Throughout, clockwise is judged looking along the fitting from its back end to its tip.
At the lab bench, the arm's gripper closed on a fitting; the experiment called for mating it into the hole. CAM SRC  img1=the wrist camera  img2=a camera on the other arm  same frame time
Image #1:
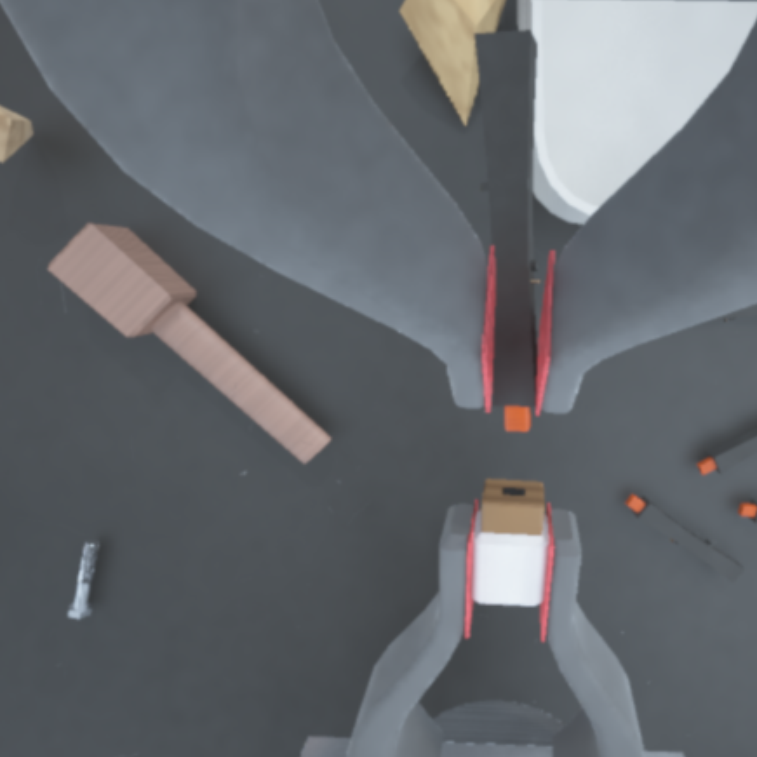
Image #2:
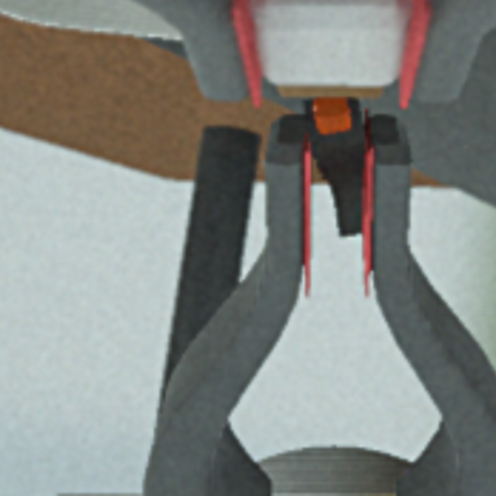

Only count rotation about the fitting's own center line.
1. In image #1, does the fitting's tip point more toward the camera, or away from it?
away
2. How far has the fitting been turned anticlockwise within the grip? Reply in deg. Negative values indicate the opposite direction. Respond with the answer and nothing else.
-8
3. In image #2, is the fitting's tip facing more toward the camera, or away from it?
toward
